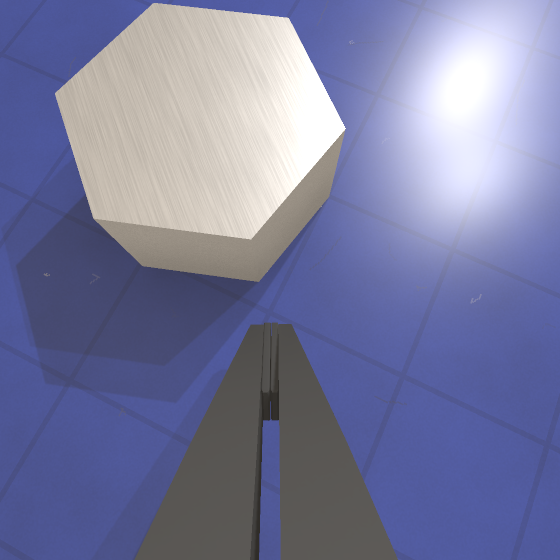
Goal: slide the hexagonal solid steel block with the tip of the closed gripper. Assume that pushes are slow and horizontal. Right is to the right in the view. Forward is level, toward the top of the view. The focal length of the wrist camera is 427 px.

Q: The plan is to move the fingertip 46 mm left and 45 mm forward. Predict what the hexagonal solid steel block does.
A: It slides, and turns clockwise by about 25° (seen from above).

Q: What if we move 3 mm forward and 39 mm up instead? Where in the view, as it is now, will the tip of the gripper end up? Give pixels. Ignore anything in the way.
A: (268, 301)

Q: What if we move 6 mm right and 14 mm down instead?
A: (289, 340)
